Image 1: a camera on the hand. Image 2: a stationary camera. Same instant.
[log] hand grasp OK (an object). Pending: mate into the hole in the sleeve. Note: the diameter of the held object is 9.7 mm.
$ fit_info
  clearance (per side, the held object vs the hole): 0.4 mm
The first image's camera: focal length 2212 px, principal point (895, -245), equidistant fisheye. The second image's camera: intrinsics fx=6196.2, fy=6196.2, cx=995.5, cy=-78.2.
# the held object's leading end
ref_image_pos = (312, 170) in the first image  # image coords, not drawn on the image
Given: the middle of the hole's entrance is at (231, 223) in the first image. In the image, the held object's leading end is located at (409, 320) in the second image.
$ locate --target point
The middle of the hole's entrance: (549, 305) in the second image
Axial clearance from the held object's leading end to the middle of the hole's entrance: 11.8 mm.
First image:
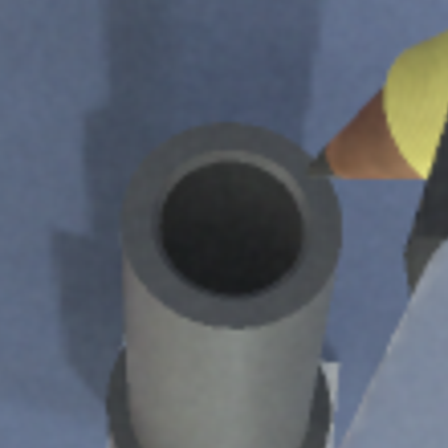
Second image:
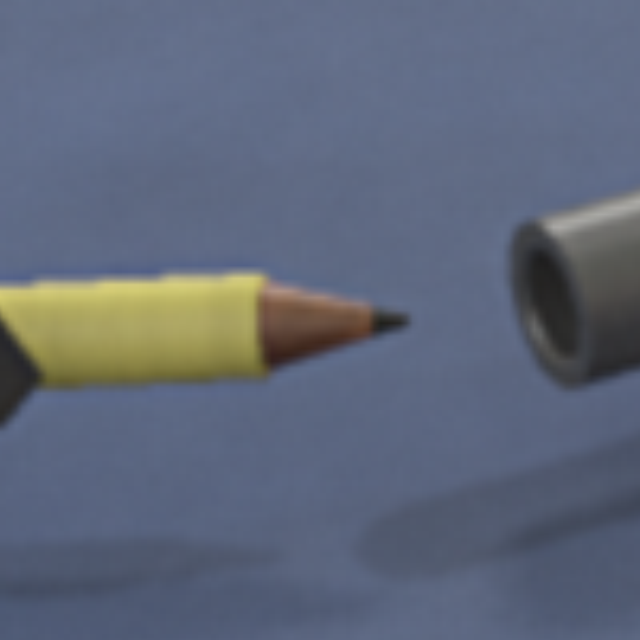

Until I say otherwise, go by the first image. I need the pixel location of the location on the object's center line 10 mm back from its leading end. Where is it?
(407, 130)
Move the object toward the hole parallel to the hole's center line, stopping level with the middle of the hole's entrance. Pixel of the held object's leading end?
(302, 237)
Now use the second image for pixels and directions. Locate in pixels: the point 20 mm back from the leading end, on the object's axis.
(196, 330)
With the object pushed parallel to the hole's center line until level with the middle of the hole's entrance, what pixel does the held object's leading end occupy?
(523, 287)
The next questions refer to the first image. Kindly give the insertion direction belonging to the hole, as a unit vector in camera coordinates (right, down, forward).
[-0.29, 0.57, 0.77]
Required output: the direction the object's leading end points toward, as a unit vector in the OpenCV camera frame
[-0.79, 0.38, 0.49]
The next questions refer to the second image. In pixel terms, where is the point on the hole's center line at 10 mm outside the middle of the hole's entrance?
(453, 333)
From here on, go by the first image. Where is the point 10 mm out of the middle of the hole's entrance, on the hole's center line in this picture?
(236, 166)
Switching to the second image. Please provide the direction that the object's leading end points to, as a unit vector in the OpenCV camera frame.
[1.00, -0.05, -0.08]
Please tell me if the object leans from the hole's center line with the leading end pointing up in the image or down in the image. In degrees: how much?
13° down
